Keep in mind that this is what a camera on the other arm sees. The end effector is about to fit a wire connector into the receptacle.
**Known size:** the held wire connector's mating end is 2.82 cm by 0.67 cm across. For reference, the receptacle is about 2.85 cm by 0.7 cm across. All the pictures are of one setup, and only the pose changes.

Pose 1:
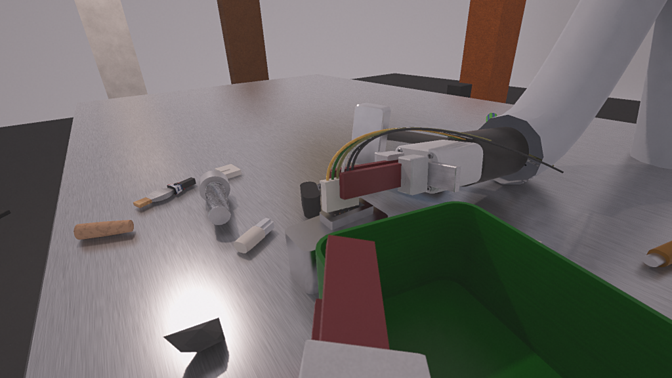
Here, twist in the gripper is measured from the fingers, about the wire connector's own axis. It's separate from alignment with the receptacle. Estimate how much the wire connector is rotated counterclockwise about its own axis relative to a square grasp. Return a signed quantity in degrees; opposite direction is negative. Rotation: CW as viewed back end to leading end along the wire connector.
0
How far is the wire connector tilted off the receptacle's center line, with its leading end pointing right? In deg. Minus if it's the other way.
0
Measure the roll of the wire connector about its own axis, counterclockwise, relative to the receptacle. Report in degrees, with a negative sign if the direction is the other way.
0
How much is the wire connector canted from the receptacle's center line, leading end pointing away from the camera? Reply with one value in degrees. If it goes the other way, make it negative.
-11
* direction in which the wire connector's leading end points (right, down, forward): [0.03, 0.96, 0.27]

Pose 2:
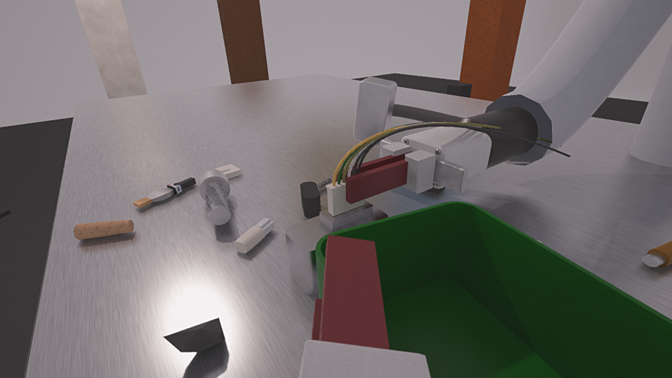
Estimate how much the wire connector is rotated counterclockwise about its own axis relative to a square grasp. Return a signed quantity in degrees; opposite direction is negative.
0
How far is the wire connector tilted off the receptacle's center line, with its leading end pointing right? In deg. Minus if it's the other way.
0
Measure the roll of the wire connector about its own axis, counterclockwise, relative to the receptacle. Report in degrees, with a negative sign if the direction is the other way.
0
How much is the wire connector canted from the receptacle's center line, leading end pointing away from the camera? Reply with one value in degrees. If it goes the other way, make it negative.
0
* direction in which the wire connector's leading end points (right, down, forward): [0.03, 0.89, 0.45]

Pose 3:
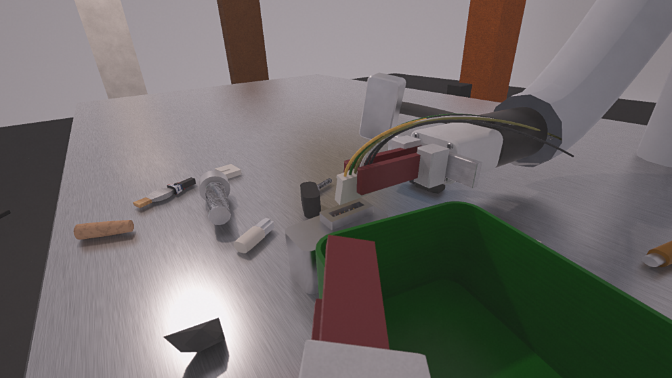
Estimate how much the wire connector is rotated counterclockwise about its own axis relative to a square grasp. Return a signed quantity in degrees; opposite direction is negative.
0
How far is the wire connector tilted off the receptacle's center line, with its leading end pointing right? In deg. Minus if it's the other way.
-8
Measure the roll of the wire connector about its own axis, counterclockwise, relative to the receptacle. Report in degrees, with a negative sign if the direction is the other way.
0
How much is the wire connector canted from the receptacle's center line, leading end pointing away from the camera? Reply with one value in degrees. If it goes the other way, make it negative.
12
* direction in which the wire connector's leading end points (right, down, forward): [-0.10, 0.77, 0.62]

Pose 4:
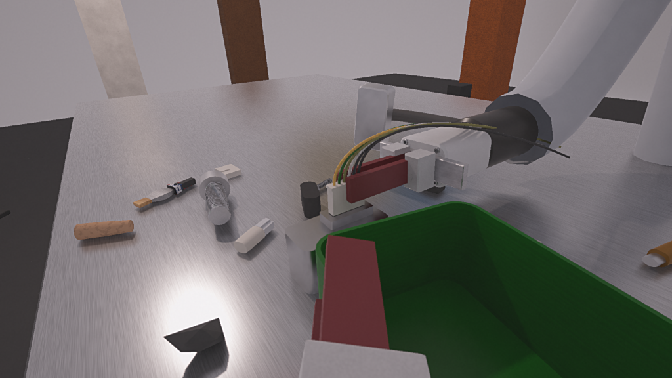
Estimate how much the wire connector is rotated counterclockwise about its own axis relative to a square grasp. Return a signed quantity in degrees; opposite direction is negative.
0
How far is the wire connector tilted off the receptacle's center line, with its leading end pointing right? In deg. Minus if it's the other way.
0
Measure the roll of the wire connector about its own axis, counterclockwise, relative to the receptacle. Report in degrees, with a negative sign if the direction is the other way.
0
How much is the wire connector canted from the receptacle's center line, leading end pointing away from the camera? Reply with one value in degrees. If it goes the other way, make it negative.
0
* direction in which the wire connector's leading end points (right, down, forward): [0.03, 0.89, 0.45]

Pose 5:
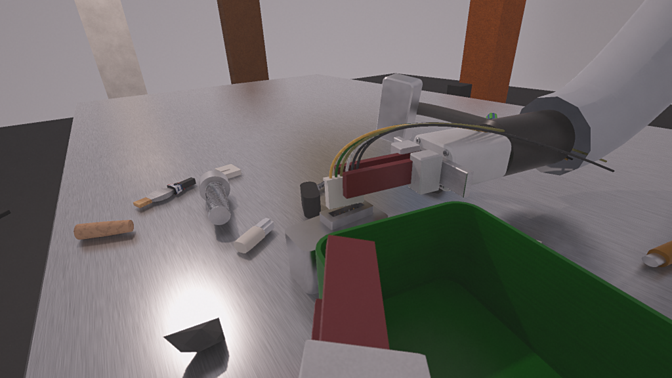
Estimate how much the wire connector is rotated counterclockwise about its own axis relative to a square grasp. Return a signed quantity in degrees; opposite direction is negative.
0
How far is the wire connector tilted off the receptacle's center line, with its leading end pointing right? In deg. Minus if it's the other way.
1
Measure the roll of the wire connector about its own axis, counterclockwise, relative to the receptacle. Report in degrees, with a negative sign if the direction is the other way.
-10
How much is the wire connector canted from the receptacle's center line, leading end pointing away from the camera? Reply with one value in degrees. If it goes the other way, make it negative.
-6
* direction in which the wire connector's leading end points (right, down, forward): [0.05, 0.93, 0.35]

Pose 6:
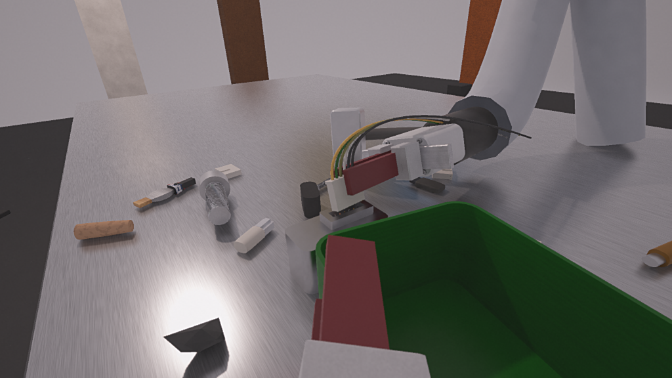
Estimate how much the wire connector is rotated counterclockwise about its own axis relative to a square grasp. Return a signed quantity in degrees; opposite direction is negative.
0
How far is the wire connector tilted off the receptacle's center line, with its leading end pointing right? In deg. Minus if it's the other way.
10
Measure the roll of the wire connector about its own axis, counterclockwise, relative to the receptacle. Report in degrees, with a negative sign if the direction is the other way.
10
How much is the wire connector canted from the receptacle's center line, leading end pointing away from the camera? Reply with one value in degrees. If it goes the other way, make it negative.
-13
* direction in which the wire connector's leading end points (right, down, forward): [0.20, 0.95, 0.23]

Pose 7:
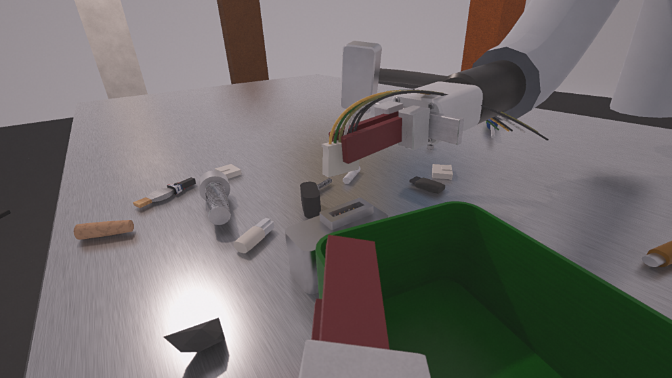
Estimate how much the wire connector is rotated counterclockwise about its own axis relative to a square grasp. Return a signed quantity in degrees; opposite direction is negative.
0
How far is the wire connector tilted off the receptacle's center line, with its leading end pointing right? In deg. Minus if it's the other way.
-3
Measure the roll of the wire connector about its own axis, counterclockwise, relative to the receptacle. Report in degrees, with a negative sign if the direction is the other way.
4
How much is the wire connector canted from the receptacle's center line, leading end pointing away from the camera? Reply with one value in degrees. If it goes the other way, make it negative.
-3
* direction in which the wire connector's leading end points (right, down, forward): [-0.02, 0.91, 0.41]

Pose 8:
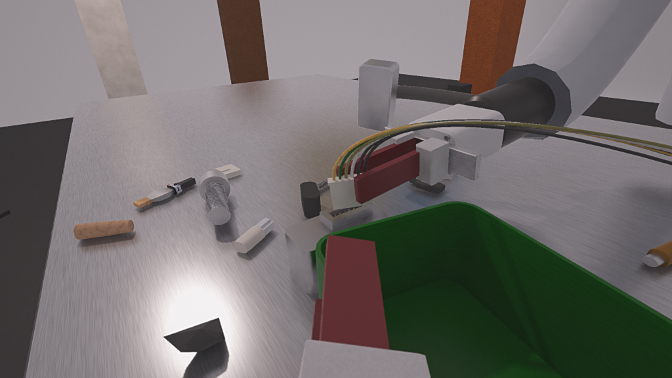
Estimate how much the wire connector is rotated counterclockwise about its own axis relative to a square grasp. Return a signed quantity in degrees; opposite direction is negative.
-30
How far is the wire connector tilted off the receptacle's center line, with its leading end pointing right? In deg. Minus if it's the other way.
5
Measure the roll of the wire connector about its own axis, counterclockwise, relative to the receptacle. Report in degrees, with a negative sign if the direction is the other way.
-30
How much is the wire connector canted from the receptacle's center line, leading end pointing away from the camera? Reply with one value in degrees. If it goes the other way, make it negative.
4
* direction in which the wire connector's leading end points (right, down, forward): [0.13, 0.86, 0.50]
